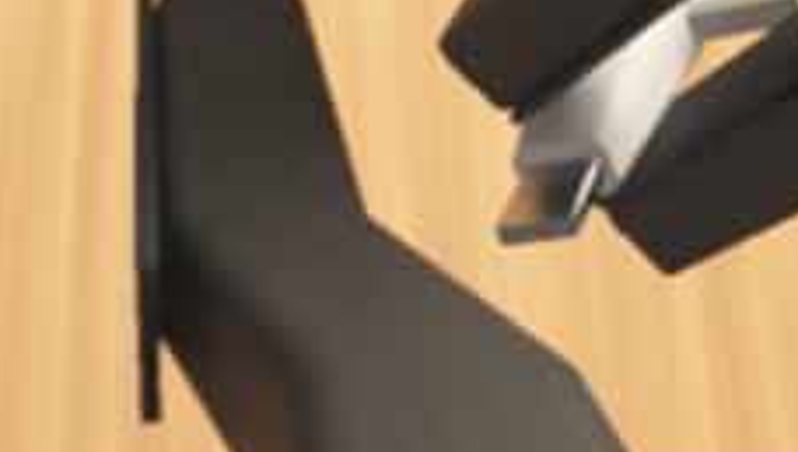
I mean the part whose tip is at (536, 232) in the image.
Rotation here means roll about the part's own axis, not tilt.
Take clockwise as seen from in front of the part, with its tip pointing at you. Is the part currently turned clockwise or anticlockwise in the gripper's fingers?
clockwise
